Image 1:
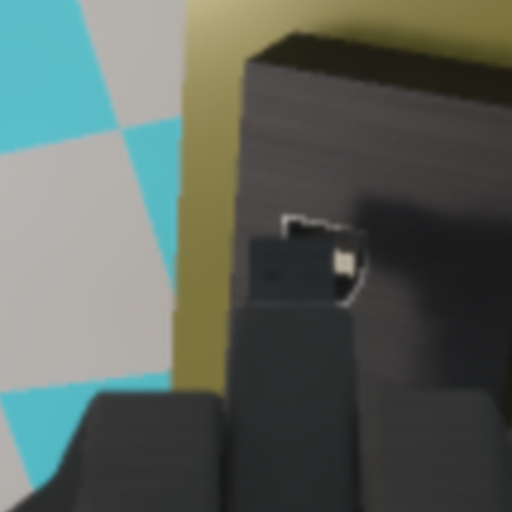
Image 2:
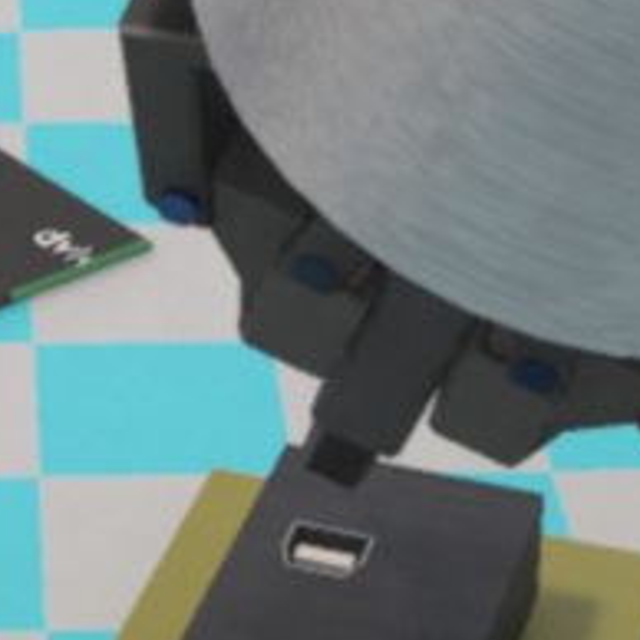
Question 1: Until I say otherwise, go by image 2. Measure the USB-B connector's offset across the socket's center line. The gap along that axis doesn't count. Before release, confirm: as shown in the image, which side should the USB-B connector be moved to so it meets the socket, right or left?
Left

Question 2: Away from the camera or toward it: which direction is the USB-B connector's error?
Away from the camera.

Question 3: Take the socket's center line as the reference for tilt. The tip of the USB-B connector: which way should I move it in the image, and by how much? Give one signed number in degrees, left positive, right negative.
-15°

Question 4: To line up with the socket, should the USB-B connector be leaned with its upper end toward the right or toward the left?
Its upper end should be leaned toward the left.

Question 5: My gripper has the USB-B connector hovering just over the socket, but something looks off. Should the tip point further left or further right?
Further right.

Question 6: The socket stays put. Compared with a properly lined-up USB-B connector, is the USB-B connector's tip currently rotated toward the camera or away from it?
The tip is rotated 24° away from the camera.

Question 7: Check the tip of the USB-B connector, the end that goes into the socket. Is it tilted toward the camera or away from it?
Away from it
